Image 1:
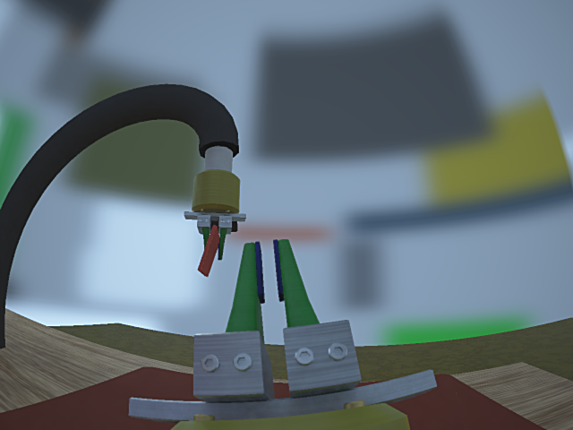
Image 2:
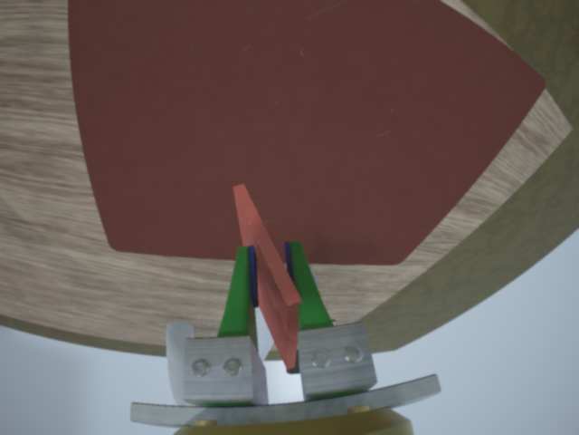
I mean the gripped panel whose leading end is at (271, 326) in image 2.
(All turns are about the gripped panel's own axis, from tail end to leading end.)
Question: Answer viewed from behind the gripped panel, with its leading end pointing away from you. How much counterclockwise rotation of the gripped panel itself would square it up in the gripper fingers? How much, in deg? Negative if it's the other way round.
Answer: -18
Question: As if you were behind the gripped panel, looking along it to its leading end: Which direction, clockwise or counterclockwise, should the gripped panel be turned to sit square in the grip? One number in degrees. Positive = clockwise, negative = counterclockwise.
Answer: 18
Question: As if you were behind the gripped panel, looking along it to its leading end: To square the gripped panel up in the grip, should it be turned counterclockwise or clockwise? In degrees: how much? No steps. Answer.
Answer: 18° clockwise
